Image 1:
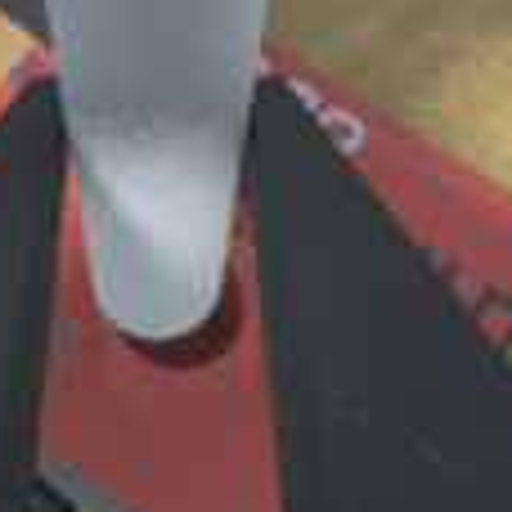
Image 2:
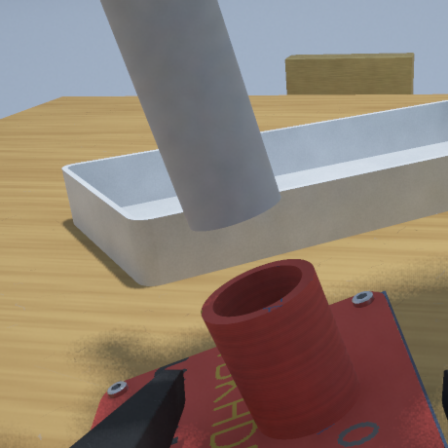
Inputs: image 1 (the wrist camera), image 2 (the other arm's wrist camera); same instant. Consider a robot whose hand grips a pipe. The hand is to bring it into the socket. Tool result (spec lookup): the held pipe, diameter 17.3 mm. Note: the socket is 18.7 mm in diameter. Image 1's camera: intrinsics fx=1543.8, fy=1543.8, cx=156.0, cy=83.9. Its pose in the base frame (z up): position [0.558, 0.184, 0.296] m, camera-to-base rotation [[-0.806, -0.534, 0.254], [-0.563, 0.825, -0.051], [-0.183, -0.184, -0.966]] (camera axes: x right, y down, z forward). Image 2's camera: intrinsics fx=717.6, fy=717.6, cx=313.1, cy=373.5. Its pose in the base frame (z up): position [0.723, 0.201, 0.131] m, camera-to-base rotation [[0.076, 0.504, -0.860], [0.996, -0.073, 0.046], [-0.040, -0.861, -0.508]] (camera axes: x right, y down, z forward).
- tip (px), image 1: (156, 274)
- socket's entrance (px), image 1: (179, 306)
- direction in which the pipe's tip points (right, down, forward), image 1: [0.00, 0.36, 0.93]
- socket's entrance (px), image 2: (257, 290)
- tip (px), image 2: (235, 211)
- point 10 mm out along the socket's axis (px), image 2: (236, 244)
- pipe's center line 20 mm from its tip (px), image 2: (194, 97)
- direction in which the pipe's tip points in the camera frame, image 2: [0.29, 0.84, 0.46]
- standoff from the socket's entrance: 16.5 mm
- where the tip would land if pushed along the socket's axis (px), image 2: (269, 290)
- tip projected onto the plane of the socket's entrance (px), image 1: (156, 311)
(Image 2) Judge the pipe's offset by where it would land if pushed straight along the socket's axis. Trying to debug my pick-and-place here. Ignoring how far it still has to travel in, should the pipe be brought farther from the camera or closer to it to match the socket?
Farther
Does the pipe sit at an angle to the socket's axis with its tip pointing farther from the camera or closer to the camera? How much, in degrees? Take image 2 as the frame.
2 deg closer
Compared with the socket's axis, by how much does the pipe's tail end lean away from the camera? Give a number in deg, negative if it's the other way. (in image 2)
2
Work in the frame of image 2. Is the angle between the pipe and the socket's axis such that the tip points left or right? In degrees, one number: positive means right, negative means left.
-4
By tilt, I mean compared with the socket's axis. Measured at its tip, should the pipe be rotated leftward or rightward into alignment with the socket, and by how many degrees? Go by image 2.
Rightward, 4°
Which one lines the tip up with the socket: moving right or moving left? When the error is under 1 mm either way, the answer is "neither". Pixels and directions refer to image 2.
left
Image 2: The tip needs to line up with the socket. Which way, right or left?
left
